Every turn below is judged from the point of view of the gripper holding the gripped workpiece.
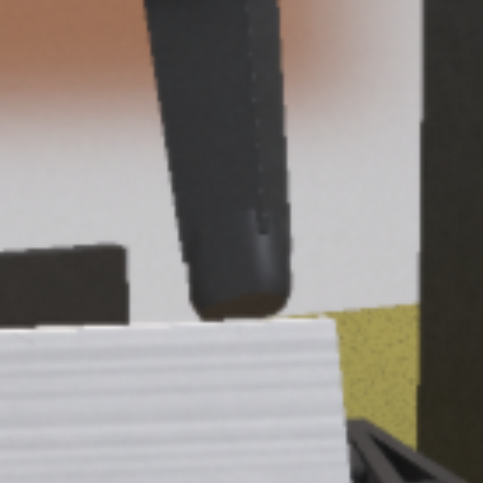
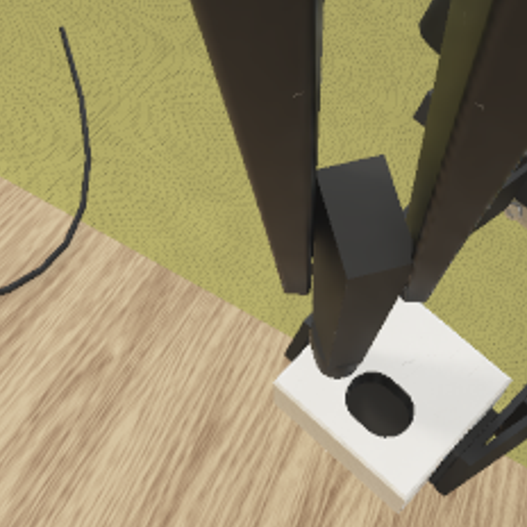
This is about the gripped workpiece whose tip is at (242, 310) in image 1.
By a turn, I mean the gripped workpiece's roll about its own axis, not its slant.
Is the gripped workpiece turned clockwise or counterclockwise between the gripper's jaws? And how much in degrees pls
Counterclockwise, 19°
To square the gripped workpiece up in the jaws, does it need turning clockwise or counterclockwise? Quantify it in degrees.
Clockwise, 19°
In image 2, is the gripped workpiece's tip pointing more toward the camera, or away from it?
Away
